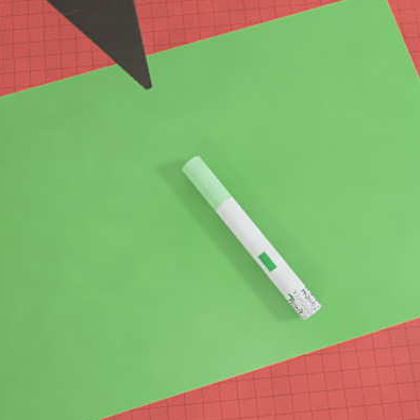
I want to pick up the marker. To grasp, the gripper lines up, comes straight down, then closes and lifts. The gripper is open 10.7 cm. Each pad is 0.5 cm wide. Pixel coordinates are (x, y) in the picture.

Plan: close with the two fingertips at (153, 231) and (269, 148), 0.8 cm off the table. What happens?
It's held firmly, and lifts cleanly.
